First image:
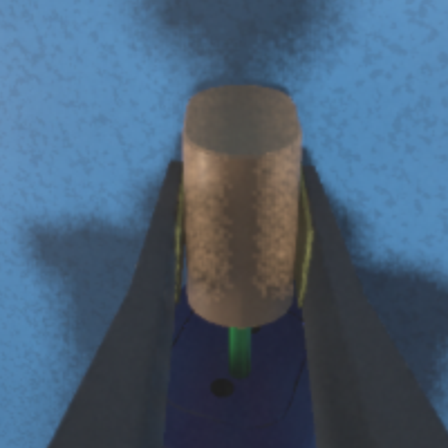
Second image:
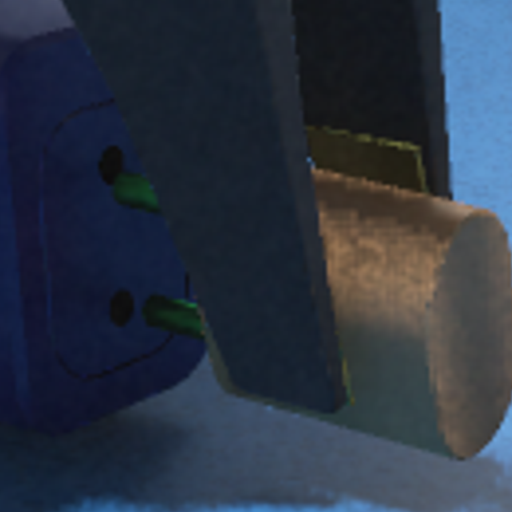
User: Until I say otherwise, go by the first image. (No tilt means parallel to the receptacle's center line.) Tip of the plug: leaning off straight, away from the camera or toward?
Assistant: Toward

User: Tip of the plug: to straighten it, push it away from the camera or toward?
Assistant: Away

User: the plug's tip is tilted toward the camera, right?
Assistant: yes

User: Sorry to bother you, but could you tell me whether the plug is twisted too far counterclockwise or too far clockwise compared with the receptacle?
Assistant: Counterclockwise

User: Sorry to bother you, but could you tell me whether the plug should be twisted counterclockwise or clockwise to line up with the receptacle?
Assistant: Clockwise

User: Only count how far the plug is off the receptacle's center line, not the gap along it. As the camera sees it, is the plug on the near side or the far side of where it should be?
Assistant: the far side

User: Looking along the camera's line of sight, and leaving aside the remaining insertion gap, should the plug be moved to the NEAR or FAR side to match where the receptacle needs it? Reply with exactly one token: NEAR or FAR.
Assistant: NEAR

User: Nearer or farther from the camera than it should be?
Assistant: farther

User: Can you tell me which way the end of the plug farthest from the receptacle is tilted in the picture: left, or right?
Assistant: Left
